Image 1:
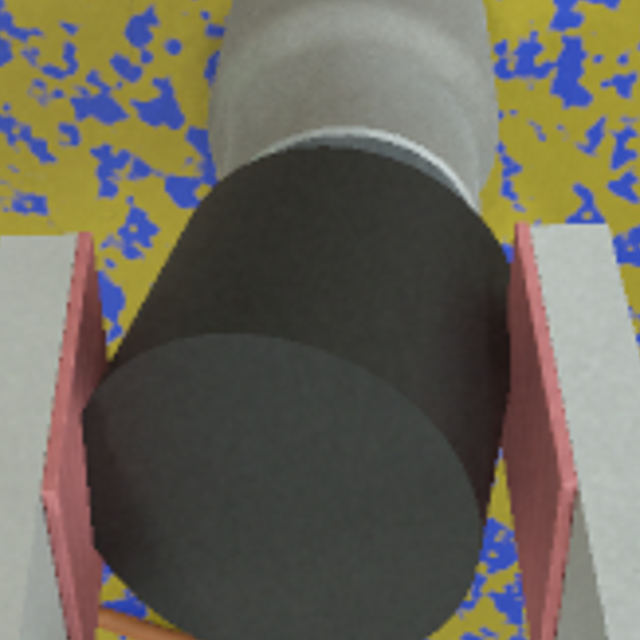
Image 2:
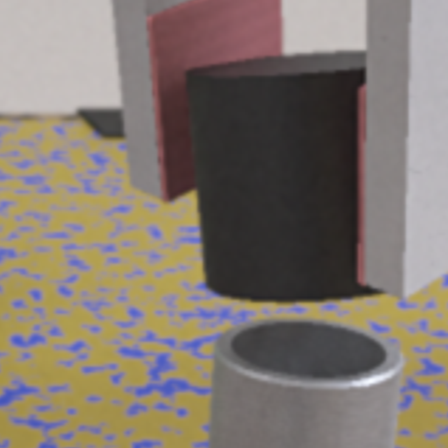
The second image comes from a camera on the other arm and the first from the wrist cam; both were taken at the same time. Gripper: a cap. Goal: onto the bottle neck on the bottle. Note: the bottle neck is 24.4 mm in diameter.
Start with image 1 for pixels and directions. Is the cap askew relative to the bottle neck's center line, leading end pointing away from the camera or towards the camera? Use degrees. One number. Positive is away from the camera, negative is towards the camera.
-1
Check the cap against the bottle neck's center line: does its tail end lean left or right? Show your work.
Leading end at (345, 298)
20 mm back along its center line: (289, 455)
If it were straight, that would be at (338, 456)
The difference has a component of 49.1 px left
At about 13.94 px/mm, that's 49.1 / 13.94 = 3.5 mm
Its tail end leans asin(3.5 / 20) = 10° that way, so its leading end points right
=> left
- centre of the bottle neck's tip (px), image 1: (346, 250)
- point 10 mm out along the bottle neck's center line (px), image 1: (343, 315)
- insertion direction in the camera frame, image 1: [0.06, -0.41, 0.91]
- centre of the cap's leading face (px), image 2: (321, 276)
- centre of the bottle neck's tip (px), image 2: (308, 348)
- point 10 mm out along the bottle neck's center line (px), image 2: (315, 272)
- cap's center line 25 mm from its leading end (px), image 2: (308, 68)
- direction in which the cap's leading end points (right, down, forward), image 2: [0.07, 0.92, 0.39]
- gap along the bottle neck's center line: 9.3 mm
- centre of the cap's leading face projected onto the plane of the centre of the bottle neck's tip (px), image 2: (315, 346)
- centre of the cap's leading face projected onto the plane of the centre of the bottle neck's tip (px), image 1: (347, 239)
